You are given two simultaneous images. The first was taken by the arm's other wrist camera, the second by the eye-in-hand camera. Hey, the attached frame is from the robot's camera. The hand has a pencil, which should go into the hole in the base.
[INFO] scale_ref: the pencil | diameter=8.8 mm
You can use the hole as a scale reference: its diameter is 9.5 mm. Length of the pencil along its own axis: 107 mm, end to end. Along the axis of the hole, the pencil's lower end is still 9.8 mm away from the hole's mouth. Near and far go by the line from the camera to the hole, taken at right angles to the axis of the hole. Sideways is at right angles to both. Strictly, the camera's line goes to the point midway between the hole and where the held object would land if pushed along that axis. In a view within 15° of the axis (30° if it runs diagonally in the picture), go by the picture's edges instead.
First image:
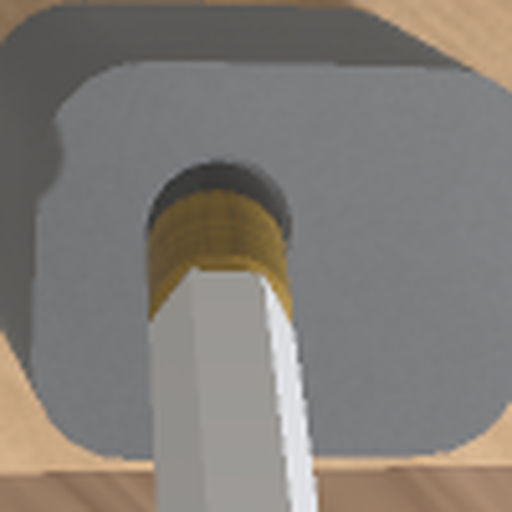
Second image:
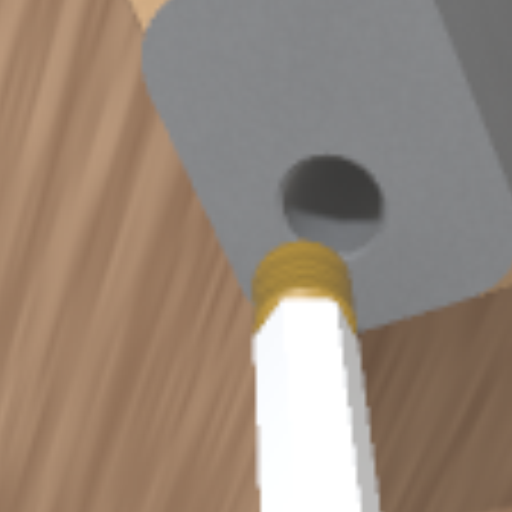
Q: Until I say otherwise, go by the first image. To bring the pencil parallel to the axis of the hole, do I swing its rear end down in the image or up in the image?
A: up
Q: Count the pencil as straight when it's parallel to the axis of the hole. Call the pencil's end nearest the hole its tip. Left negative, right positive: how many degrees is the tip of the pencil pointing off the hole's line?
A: 10°
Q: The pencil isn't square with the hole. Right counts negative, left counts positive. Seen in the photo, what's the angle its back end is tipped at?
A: 10°
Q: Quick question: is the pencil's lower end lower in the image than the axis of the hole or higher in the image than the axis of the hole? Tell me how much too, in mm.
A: higher, 1.6 mm
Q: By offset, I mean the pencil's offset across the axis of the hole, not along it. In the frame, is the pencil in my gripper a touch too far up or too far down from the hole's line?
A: up
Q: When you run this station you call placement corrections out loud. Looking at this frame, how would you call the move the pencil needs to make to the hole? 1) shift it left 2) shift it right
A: 2
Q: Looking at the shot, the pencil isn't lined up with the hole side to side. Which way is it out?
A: Left
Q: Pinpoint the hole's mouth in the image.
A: [216, 231]
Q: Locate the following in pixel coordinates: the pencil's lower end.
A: [214, 244]
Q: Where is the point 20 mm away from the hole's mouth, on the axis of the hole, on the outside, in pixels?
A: [288, 309]
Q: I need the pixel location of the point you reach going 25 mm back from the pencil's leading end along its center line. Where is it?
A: [232, 452]
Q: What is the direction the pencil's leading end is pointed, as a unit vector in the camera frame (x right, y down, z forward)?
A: [-0.02, -0.57, 0.82]
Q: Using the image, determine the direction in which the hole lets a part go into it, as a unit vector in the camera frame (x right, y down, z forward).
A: [-0.20, -0.35, 0.91]
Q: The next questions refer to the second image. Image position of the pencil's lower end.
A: [301, 280]
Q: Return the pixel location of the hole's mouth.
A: [331, 209]
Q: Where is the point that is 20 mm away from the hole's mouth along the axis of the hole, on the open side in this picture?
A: [274, 300]
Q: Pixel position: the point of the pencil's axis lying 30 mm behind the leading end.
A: [316, 465]
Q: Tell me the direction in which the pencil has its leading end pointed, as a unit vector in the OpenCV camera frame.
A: [-0.02, -0.57, 0.82]
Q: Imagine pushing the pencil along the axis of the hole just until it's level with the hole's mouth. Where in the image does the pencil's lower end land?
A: [327, 237]
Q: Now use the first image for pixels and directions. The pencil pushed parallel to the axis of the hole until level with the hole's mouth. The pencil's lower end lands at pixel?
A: [182, 210]
